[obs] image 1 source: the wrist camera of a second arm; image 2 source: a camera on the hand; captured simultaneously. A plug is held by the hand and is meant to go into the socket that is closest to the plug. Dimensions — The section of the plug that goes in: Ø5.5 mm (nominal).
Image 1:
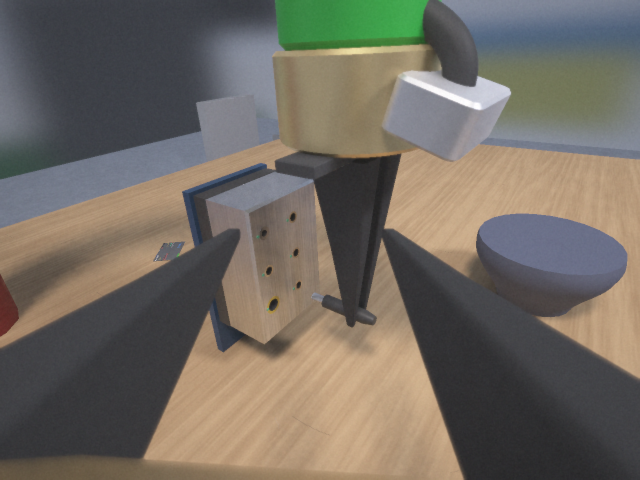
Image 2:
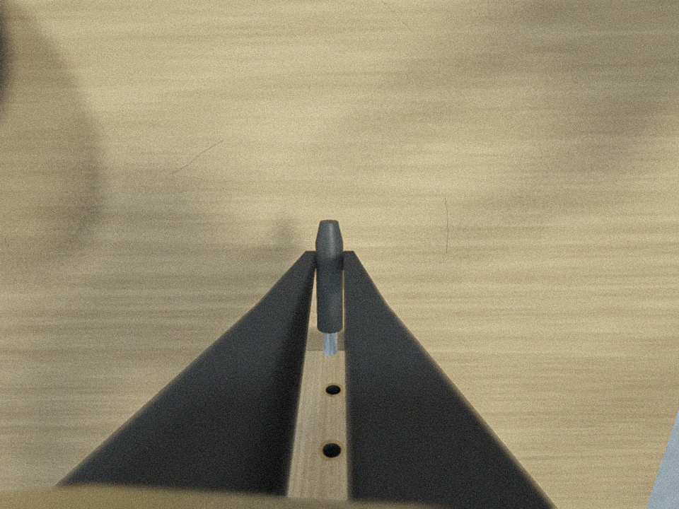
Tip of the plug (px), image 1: [313, 295]
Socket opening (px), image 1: [298, 284]
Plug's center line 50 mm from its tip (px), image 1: [374, 320]
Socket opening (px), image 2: [333, 389]
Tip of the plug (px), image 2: [330, 352]
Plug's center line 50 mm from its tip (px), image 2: [329, 222]
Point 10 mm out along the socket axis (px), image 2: [333, 366]
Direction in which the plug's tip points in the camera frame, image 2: [0.00, 0.95, 0.32]
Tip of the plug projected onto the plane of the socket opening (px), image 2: [330, 380]
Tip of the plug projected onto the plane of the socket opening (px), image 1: [300, 290]
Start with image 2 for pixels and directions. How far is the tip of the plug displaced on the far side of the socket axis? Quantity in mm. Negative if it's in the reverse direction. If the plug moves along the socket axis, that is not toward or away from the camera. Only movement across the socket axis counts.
6
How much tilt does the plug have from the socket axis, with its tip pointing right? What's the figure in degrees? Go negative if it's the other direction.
0
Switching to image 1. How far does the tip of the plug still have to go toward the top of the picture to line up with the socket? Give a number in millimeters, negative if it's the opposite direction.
3
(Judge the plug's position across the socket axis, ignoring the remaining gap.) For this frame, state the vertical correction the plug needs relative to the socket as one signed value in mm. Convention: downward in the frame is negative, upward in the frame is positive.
+3 mm
